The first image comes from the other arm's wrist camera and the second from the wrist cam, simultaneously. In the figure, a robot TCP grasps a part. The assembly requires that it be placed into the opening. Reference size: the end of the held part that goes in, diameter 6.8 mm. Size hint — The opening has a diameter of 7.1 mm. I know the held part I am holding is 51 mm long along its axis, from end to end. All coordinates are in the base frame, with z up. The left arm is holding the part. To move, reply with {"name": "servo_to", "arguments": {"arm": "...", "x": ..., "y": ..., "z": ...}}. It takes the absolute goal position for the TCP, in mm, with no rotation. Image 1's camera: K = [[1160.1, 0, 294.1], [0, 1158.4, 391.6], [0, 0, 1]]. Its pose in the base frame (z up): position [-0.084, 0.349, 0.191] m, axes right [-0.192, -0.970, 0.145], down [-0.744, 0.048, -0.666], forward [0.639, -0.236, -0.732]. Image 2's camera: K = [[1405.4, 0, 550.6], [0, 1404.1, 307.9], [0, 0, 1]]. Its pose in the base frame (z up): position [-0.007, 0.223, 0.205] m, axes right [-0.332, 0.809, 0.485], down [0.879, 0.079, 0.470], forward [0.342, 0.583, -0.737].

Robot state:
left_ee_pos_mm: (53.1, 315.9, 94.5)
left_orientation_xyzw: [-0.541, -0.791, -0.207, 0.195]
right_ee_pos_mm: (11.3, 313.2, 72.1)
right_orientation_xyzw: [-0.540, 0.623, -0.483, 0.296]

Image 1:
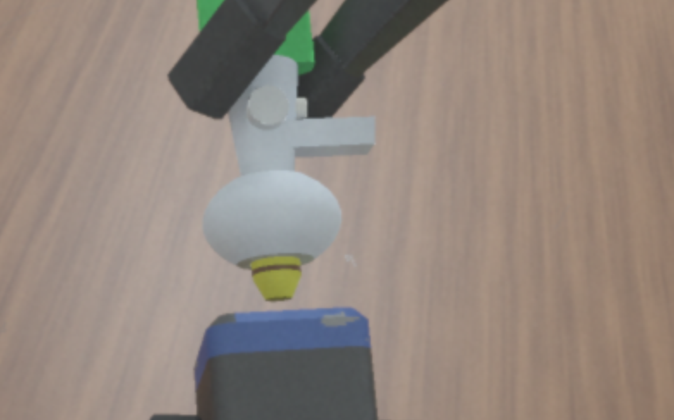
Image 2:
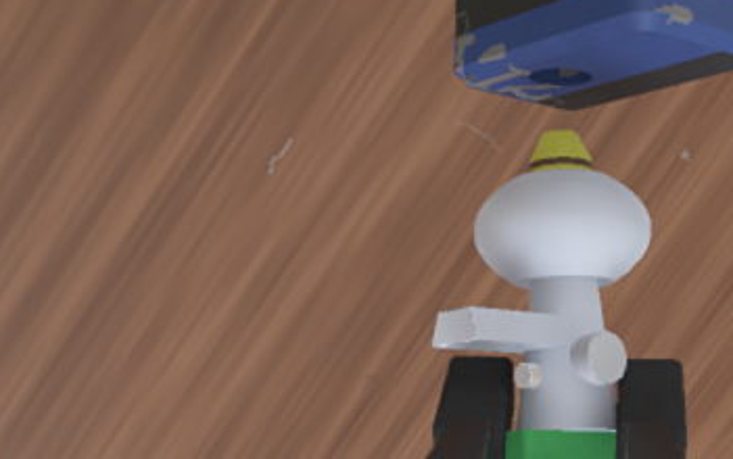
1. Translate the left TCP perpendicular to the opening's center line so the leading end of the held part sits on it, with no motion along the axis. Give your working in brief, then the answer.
Now at (53.1, 315.9, 94.5)
Move by (-0.6, -0.8, 0.9)
x: 53.1 - 0.6 = 52.5
y: 315.9 - 0.8 = 315.1
z: 94.5 + 0.9 = 95.4
=> {"name": "servo_to", "arguments": {"arm": "left", "x": 52.5, "y": 315.1, "z": 95.4}}
